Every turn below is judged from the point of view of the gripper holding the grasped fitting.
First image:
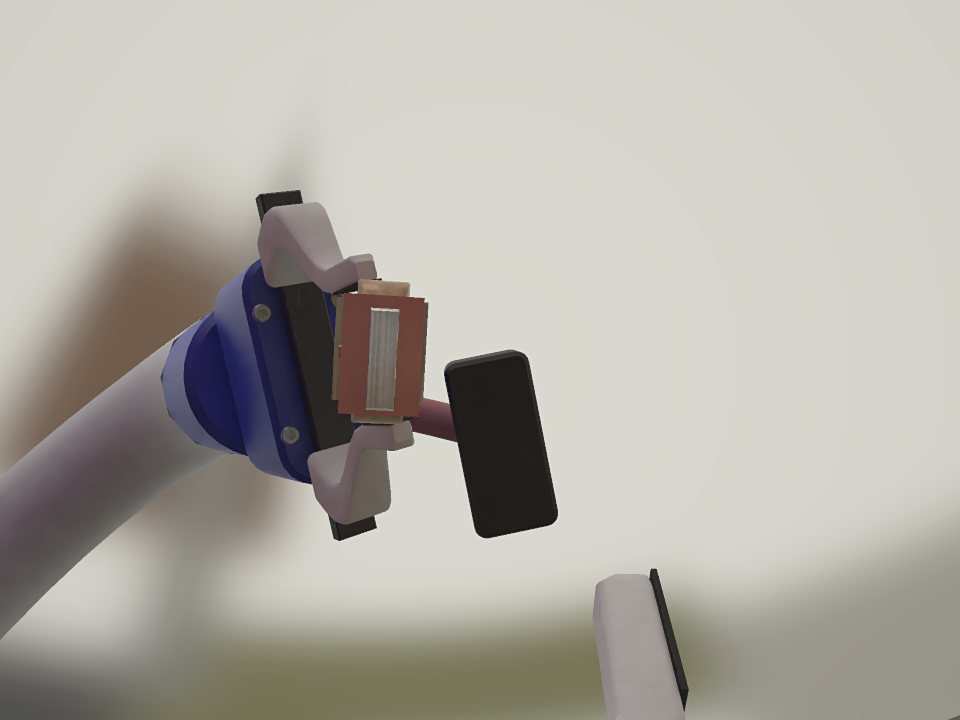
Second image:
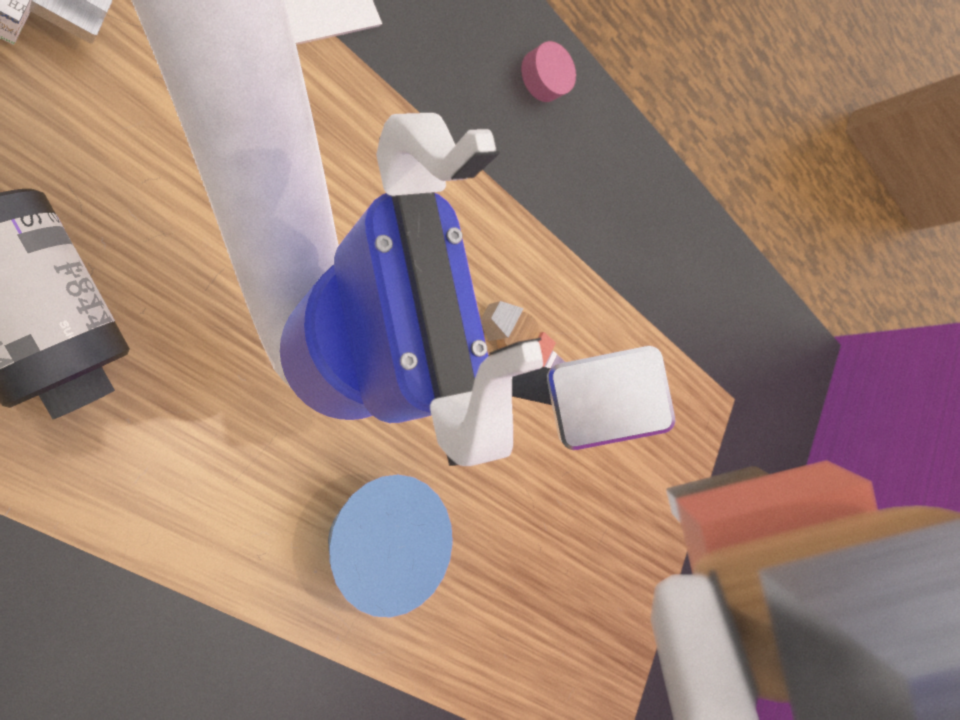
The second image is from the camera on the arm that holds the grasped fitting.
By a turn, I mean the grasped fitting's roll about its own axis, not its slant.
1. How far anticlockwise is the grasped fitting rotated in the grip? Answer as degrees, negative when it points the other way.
16

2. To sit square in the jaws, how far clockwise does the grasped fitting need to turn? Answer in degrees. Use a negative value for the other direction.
16
